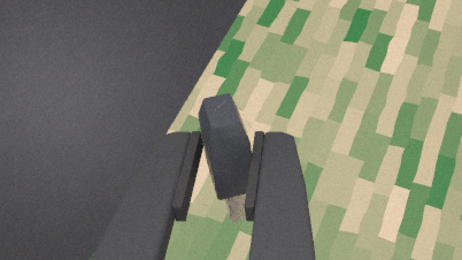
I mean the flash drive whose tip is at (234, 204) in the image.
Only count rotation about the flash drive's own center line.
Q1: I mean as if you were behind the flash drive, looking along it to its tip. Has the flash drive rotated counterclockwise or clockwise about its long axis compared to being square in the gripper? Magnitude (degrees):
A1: 19.7° counterclockwise

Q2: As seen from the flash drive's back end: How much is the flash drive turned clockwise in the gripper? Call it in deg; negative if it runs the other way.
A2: -19.7

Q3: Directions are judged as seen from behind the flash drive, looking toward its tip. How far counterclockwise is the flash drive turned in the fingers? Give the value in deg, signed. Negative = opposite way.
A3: +19.7
